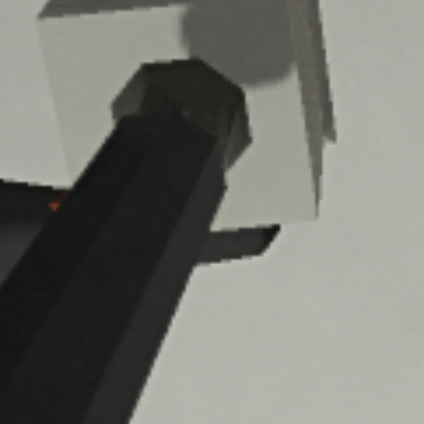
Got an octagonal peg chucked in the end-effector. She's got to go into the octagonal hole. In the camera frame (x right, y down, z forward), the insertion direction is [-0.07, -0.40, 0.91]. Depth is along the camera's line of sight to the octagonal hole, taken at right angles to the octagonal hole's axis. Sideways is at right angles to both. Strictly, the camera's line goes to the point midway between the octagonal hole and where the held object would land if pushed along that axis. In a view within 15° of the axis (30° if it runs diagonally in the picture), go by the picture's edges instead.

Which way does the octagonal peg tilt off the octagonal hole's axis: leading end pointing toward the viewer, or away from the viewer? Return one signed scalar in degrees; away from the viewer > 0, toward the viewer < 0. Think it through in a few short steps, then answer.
If it were straight, the octagonal peg would be seen about 24° from end-on
It's seen about 21° from end-on
Its rear end leans 24 - 21 = 3° toward the viewer, so its leading end points away from the viewer
Answer: 3
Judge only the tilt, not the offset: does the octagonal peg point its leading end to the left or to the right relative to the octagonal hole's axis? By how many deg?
4° right
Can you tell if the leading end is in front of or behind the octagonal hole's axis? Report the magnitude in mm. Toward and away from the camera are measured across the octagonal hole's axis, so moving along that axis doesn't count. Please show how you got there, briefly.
Leading end at [161, 171], octagonal hole at [181, 123]
Gap along the axis ≈ 13.4 mm
Pushed straight in, it lands at [175, 126]
Its miss has a component of 4.4 px away from the viewer
Scale that way ≈ 8.13 px/mm
Offset = 4.4 / 8.13 = 0.5 mm
Answer: 0.5 mm behind
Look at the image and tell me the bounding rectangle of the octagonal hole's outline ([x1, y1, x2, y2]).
[111, 58, 250, 185]
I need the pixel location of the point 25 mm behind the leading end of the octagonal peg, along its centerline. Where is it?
[111, 259]
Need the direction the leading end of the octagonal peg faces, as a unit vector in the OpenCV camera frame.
[-0.02, -0.33, 0.94]
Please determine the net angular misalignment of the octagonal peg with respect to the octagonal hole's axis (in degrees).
5
